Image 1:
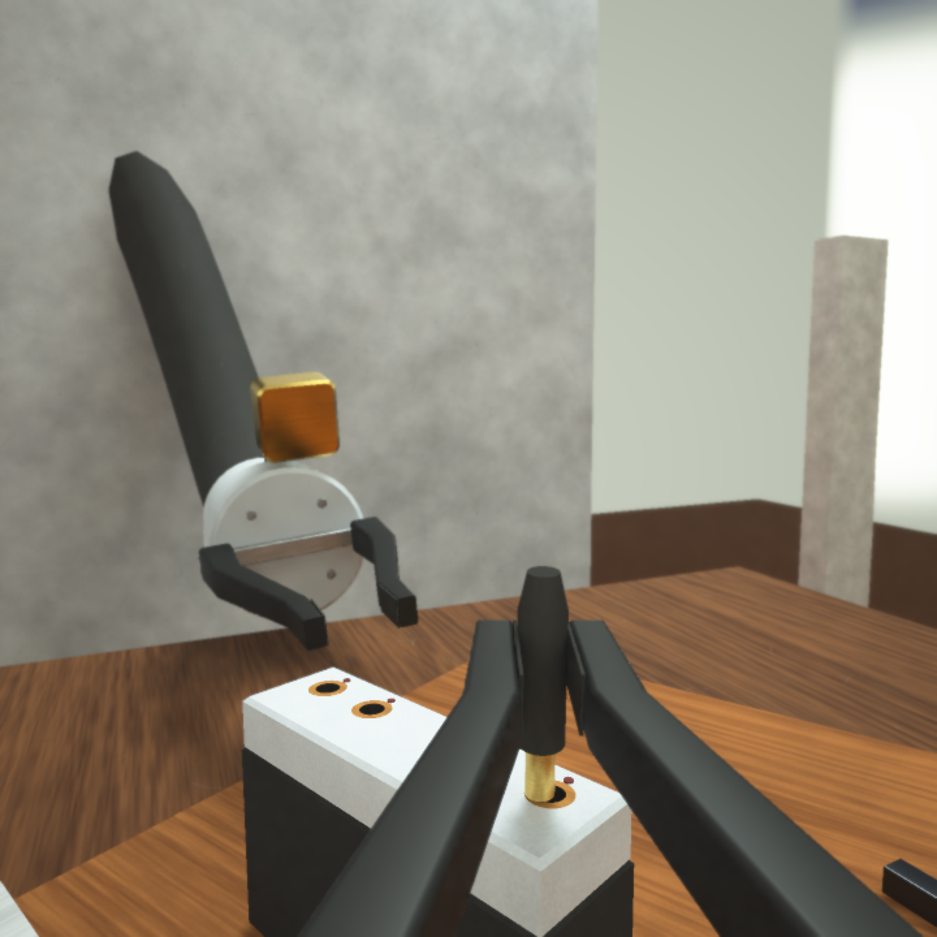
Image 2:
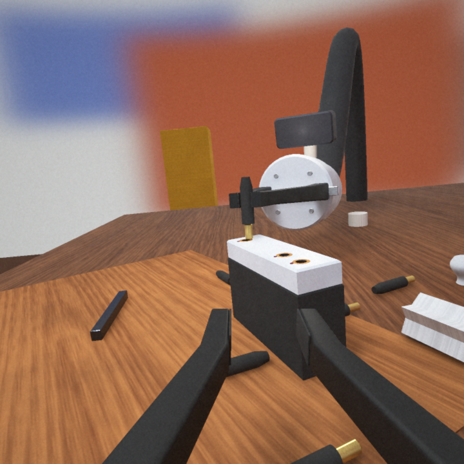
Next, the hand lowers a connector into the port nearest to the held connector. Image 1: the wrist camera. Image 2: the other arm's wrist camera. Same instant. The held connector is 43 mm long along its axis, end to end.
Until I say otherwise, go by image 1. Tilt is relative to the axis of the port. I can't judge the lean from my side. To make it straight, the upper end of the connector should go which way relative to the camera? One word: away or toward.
away

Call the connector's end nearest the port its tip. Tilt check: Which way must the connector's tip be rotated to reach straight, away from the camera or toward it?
The tip must be rotated 5° toward the camera.

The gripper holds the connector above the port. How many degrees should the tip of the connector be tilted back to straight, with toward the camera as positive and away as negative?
+5°

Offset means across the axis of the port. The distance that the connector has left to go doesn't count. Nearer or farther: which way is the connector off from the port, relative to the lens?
Nearer

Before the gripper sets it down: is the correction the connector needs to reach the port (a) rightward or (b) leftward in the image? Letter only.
a
